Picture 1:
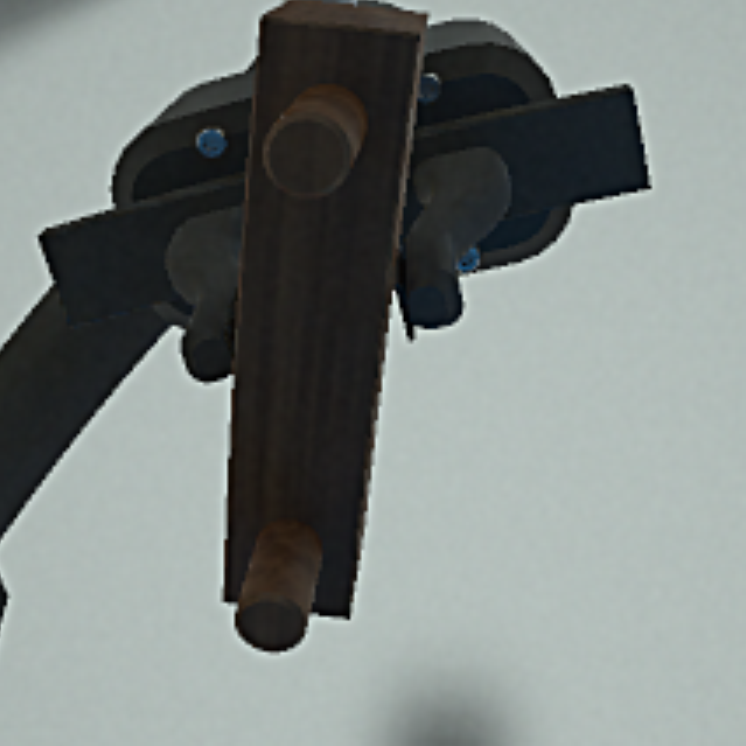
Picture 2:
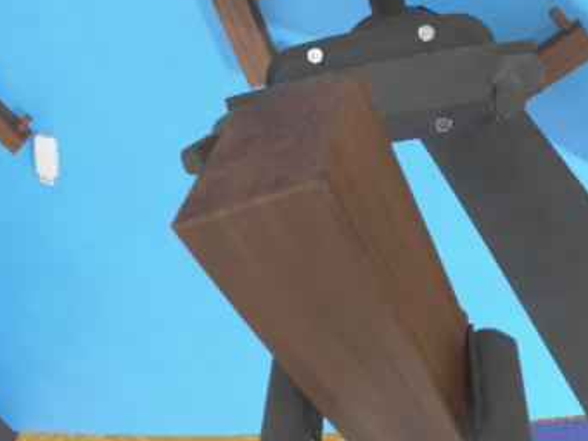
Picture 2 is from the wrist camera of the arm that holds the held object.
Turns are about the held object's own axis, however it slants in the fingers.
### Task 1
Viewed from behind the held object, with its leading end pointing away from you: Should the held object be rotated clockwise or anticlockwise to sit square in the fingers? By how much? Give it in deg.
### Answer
clockwise, 20.4°

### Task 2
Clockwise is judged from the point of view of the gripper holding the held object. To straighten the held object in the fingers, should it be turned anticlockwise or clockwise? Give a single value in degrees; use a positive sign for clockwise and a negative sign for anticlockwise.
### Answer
+20.4

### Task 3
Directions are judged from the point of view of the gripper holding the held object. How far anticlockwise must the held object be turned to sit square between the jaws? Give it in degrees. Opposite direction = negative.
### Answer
-20.4

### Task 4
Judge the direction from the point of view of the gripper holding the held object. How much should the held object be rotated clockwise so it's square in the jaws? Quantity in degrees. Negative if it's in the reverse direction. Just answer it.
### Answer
+20.4
